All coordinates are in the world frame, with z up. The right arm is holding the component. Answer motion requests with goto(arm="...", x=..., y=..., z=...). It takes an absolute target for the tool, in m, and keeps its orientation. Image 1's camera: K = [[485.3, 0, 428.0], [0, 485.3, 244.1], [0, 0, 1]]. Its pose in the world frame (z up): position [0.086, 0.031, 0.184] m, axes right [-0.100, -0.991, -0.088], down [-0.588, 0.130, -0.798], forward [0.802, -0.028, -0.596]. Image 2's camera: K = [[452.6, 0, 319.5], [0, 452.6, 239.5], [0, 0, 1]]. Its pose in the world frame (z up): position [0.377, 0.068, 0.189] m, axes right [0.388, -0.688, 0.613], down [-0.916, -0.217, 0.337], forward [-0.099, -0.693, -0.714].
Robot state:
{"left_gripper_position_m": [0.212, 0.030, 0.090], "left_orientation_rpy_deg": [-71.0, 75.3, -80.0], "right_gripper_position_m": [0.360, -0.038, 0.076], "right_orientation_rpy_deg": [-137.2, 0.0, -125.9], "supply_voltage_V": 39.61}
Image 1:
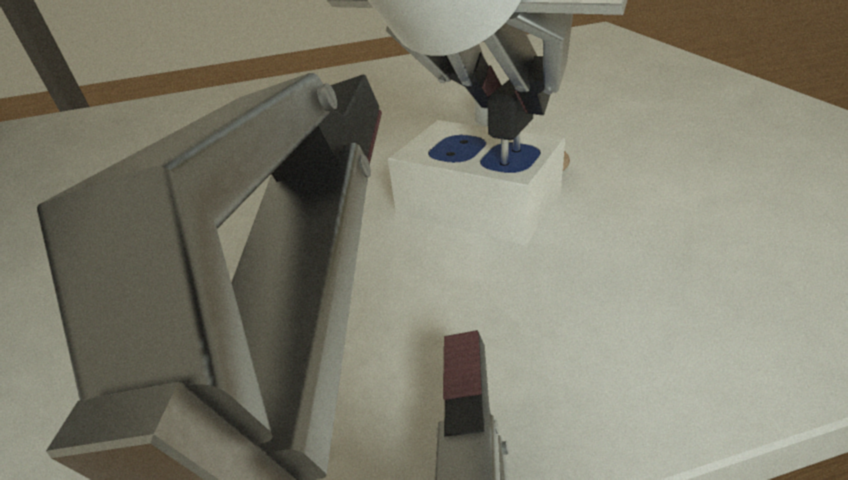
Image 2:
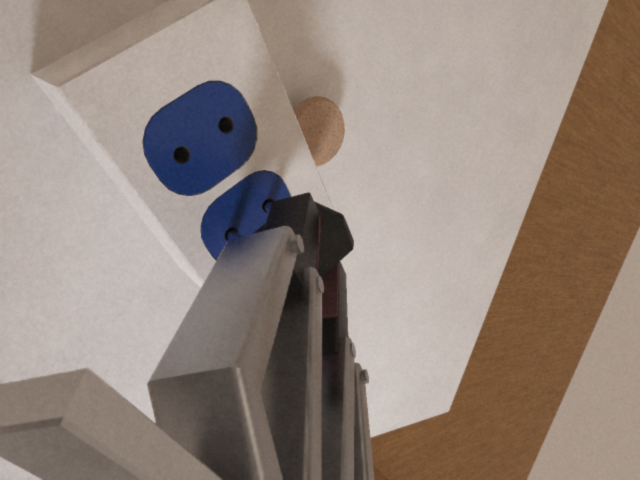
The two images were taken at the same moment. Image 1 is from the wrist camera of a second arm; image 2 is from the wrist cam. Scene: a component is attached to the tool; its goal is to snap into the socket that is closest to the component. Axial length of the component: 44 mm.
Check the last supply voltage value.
39.61 V
